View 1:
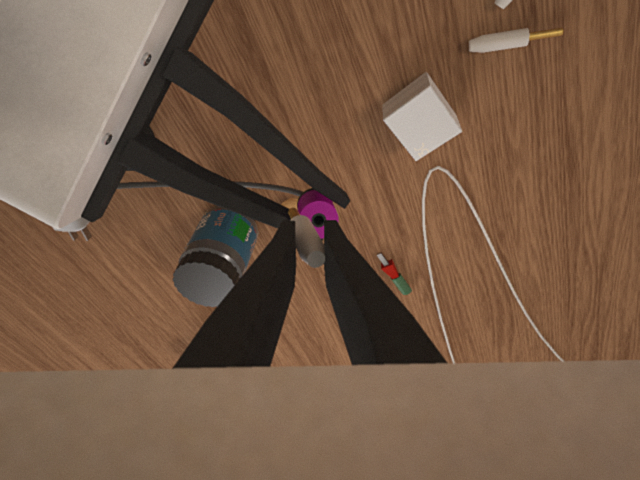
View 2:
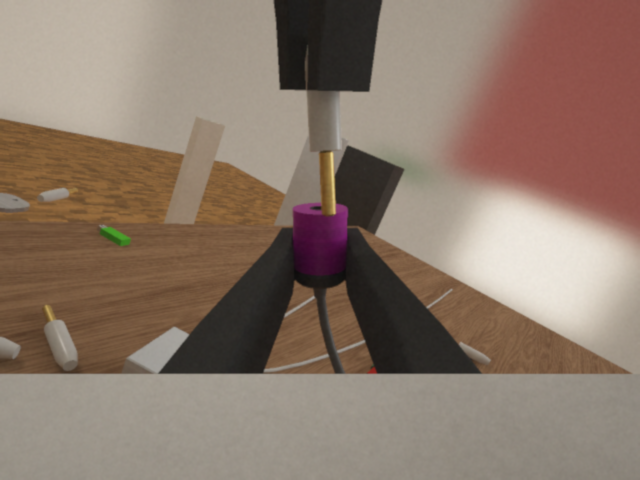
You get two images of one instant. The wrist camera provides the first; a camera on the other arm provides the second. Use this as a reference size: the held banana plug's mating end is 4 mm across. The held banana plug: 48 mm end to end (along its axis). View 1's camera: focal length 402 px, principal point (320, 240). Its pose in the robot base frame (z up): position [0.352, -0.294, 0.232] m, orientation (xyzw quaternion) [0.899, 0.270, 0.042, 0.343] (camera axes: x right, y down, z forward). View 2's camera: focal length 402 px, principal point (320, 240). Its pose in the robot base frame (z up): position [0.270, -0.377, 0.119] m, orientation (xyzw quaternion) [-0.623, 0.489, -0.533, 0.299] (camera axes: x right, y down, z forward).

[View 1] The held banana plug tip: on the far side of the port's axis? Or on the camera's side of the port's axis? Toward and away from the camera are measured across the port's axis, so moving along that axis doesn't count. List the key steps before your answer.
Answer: View 1: tip at (292, 211), port at (318, 220)
View 2: tip at (328, 215), port at (320, 208)
Let g be the gap along the axis, d the offset away from view 1's camera, and s the offset to the right in view 1
s ≈ -10.1 mm
In view 1 it looks -6.5 mm out along the axis: 0.33 g + 0.94 d + 0.08 s = -6.5
In view 2 it looks -2.1 mm out along the axis: 0.98 g + 0.15 d + 0.16 s = -2.1
Solving: g = 0.5 mm, d = -6.2 mm
Answer: Camera's side

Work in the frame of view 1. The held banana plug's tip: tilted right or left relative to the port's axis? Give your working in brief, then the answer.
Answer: Tip at (292, 211)
30 mm back along its center line: (305, 238)
If it were straight, that would be at (295, 236)
The difference has a component of 10.1 px right
At about 2.83 px/mm, that's 10.1 / 2.83 = 3.6 mm
Its tail end leans asin(3.6 / 30) = 7° that way, so its tip points left
Answer: Left

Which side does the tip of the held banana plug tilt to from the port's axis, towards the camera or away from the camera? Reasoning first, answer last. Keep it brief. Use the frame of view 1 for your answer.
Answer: If it were straight, the held banana plug would be seen about 17° from end-on
It's seen about 20° from end-on
Its tail end leans 20 - 17 = 3° away from the camera, so its tip points towards the camera
Answer: Towards
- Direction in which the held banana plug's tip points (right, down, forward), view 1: [-0.21, -0.38, 0.90]
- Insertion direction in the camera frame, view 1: [-0.09, -0.36, 0.93]
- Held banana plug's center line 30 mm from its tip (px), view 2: (323, 105)
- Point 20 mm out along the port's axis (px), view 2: (320, 142)
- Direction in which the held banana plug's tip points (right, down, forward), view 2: [0.05, 0.98, 0.18]
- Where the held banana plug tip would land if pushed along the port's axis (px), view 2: (328, 216)
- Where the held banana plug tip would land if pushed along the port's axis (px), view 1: (292, 211)

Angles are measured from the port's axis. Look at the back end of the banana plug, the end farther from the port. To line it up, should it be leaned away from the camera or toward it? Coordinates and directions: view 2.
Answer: Toward it
